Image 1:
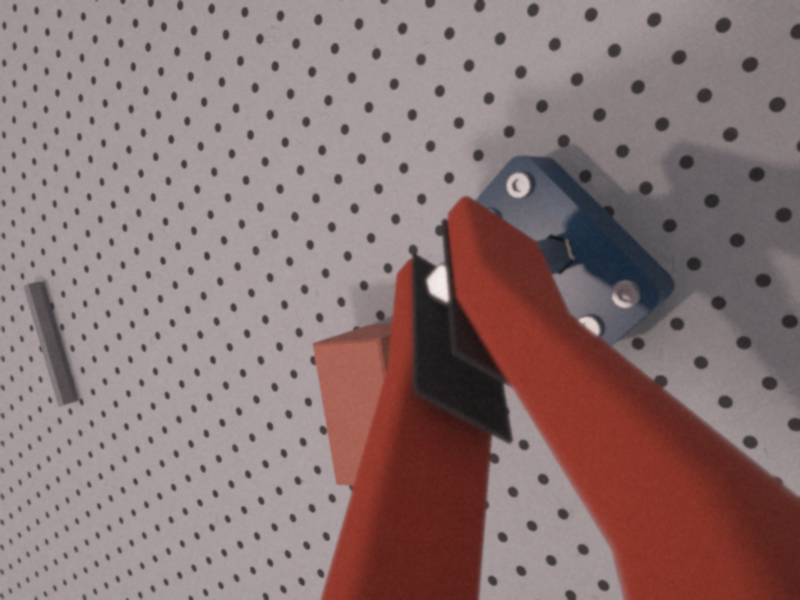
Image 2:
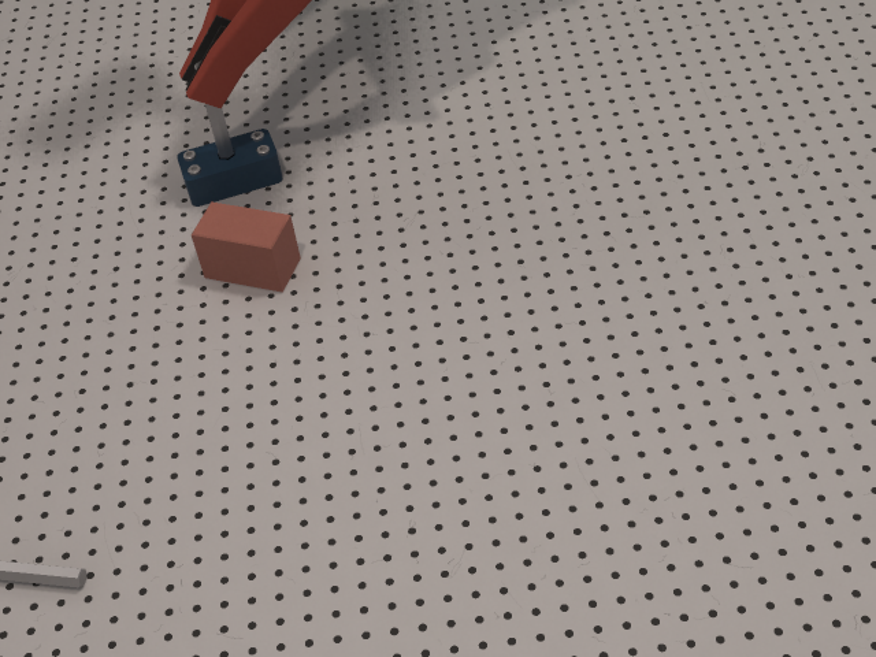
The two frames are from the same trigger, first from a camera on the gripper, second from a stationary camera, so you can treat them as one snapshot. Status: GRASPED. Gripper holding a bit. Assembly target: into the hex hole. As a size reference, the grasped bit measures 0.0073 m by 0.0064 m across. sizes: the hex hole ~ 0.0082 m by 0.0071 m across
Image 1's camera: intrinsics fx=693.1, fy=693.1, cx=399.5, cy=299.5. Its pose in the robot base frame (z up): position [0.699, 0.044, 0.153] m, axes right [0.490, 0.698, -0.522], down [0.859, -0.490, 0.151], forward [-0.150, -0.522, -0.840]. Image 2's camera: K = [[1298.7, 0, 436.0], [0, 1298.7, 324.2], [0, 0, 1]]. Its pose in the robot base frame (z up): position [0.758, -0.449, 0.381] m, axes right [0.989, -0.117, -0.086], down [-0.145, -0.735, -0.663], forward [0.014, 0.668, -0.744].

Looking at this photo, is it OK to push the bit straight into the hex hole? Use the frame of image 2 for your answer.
Yes. It's lined up and straight, so slide it straight in.

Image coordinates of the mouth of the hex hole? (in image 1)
[555, 254]

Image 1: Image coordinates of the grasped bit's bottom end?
[554, 255]

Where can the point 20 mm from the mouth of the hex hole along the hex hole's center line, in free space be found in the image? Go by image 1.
[518, 264]

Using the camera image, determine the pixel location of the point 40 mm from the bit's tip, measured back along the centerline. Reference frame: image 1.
[469, 279]

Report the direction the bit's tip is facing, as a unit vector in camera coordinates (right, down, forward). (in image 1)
[0.52, -0.15, 0.84]

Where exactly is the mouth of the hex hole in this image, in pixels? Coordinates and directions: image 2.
[226, 153]

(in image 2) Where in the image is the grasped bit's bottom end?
[226, 153]

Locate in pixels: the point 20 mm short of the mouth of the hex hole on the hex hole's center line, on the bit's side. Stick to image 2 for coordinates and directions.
[216, 118]

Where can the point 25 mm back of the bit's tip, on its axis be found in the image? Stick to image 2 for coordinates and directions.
[214, 109]

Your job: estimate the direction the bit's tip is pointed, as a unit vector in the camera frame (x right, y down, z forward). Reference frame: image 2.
[0.09, 0.66, 0.74]

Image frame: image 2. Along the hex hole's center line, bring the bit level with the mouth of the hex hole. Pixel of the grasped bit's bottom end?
[226, 154]

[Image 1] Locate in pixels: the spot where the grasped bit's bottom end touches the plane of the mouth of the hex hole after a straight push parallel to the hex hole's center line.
[554, 255]

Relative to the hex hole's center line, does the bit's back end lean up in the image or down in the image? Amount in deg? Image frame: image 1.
0.0 deg
